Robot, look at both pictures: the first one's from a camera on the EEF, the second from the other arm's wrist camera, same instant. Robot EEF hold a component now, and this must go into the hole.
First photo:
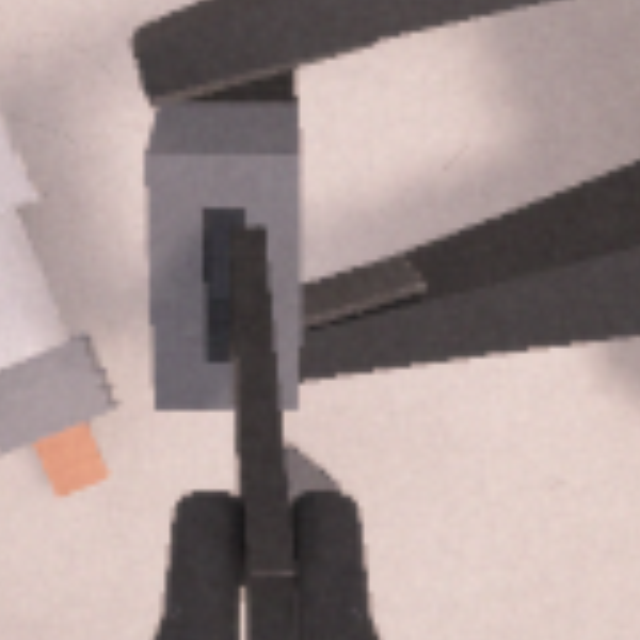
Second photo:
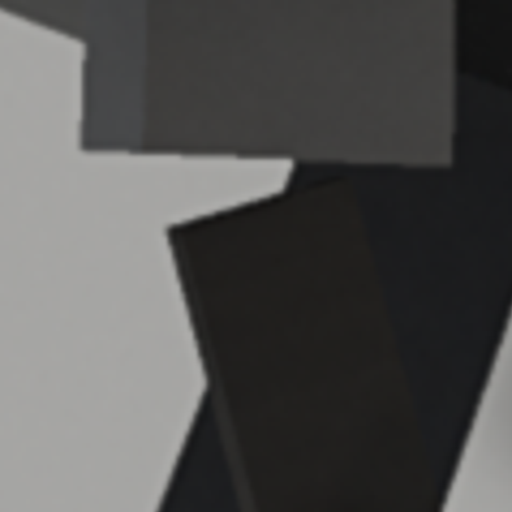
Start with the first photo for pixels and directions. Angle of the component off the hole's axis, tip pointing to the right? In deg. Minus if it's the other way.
-4
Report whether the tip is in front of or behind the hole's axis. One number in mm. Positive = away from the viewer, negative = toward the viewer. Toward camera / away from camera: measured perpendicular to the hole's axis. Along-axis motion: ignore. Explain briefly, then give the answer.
The first photo: tip at (246, 290), hole at (224, 287)
The second photo: tip at (257, 200), hole at (261, 158)
Let g be the gap along the axis, d the offset away from the first photo's camera, and s the offset to the right in the first photo
s ≈ 2.5 mm
In the first photo it looks 0.1 mm out along the axis: 0.42 g + 0.91 d - 0.02 s = 0.1
In the second photo it looks 4.1 mm out along the axis: 1.0 g = 4.1
Solving: g = 4.1 mm, d = -1.7 mm
So: -1.7
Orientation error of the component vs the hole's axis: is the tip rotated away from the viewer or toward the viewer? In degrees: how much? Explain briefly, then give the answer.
Tip at (246, 290)
30 mm back along its center line: (261, 501)
If it were straight, that would be at (242, 429)
The difference has a component of 78.6 px away from the viewer
At about 9.08 px/mm, that's 78.6 / 9.08 = 8.7 mm
Its back end leans asin(8.7 / 30) = 17° that way, so its tip points toward the viewer
So: toward, 17 deg
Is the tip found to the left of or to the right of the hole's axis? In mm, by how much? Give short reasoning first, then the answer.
Tip at (246, 290), hole at (224, 287)
Gap along the axis ≈ 4.1 mm
Pushed straight in, it lands at (247, 275)
Its miss has a component of 22.0 px to the right
Scale that way ≈ 8.74 px/mm
Offset = 22.0 / 8.74 = 2.5 mm
So: right, 2.5 mm
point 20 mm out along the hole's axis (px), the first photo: (218, 370)
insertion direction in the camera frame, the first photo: [0.00, -0.36, 0.93]
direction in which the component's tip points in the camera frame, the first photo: [-0.06, -0.62, 0.78]
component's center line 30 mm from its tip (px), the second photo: (340, 503)
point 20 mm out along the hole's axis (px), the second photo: (256, 362)
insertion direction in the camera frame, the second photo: [0.04, -1.00, 0.09]
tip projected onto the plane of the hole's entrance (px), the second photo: (258, 158)
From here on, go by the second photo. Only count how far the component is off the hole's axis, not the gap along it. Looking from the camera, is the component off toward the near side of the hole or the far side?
Near side
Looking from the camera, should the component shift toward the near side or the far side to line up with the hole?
Far side
